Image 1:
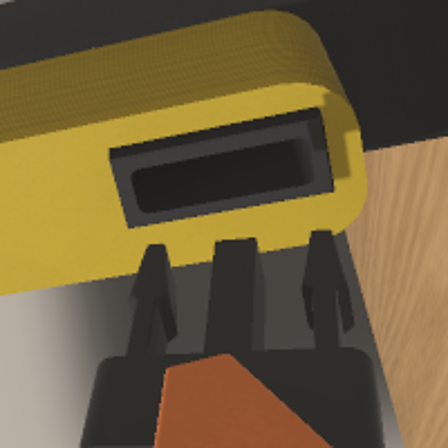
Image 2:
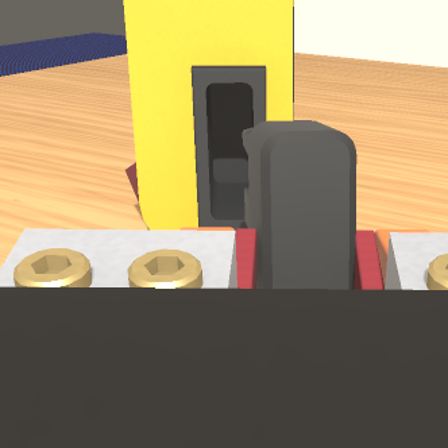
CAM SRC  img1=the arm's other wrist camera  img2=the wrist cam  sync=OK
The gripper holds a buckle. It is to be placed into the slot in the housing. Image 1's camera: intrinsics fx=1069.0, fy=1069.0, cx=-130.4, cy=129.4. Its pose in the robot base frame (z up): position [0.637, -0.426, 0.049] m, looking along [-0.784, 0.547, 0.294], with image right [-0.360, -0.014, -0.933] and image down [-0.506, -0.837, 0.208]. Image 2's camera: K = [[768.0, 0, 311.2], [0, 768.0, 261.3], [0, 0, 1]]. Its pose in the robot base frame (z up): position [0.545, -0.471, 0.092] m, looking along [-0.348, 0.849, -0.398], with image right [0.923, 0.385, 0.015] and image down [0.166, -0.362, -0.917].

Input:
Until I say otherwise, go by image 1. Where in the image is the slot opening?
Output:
(221,176)
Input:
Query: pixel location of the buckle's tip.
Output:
(240,260)
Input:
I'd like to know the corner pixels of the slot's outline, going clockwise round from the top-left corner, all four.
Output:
(128,171), (308,135), (316,183), (140,215)
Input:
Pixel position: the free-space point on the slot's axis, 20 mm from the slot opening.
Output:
(237,248)
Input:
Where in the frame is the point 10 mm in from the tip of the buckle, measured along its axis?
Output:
(237,303)
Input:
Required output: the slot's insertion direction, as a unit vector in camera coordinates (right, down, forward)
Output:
[0.16, -0.50, 0.85]
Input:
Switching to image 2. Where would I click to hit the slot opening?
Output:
(231,153)
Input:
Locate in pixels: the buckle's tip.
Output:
(267,203)
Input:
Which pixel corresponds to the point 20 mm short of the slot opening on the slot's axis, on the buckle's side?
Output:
(230,183)
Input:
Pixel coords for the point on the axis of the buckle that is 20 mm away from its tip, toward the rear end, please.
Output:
(283,227)
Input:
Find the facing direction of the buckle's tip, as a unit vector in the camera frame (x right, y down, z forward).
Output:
[-0.17, -0.25, 0.95]
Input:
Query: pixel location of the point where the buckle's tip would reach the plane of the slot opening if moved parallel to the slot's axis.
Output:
(261,153)
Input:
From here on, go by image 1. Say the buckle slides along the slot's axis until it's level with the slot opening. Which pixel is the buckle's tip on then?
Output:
(214,145)
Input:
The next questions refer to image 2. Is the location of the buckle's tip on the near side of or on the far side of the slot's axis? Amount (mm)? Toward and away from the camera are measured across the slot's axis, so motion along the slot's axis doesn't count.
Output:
0.2 mm to the far side
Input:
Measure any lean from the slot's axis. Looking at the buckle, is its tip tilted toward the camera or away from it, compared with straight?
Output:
away
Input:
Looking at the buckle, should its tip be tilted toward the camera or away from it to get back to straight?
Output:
toward
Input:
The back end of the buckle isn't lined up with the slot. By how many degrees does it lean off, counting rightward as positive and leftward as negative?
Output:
+5°
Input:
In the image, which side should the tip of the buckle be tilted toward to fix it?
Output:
Right
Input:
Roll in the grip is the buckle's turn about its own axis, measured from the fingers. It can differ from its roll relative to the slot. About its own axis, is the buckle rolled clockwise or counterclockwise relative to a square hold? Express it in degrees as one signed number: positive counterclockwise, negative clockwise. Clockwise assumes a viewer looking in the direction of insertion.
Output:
+1
